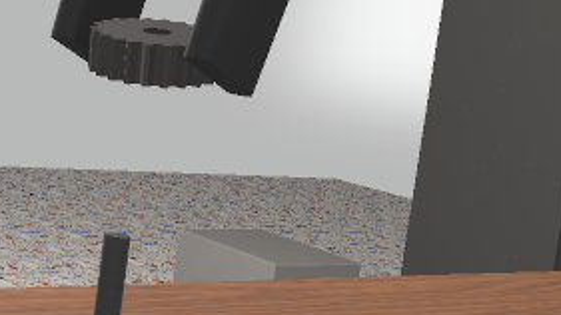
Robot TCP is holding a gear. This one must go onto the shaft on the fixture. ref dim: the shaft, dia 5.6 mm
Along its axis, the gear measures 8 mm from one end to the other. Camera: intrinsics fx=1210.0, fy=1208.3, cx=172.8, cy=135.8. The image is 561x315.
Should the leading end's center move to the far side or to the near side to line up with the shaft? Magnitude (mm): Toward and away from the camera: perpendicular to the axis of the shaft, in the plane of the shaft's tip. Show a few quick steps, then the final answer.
Leading end at [154, 71], shaft at [117, 234]
Gap along the axis ≈ 33.9 mm
Pushed straight on, it lands at [133, 231]
Its miss has a component of 4.9 px to the far side
Scale that way ≈ 0.89 px/mm
Offset = 4.9 / 0.89 = 5.5 mm
Answer: 5.5 mm to the near side

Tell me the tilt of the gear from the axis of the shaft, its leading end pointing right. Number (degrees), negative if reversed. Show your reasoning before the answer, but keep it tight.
Leading end at [154, 71]
10 mm back along its center line: [158, 24]
If it were straight, that would be at [160, 23]
The difference has a component of 2.3 px left
At about 4.88 px/mm, that's 2.3 / 4.88 = 0.5 mm
Its tail end leans asin(0.5 / 10) = 3° that way, so its leading end points right
Answer: 3

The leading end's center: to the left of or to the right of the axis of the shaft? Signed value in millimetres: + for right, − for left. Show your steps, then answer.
Leading end at [154, 71], shaft at [117, 234]
Gap along the axis ≈ 33.9 mm
Pushed straight on, it lands at [133, 231]
Its miss has a component of 15.1 px right
Scale that way ≈ 4.83 px/mm
Offset = 15.1 / 4.83 = 3.1 mm
Answer: 3.1

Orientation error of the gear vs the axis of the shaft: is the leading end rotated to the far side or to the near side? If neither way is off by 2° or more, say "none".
far side

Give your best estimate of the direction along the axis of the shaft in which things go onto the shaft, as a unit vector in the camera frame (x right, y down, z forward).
[-0.13, 0.99, 0.10]

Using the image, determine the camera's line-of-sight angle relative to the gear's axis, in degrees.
77

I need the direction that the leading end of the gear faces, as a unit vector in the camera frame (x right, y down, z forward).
[-0.09, 0.96, 0.28]
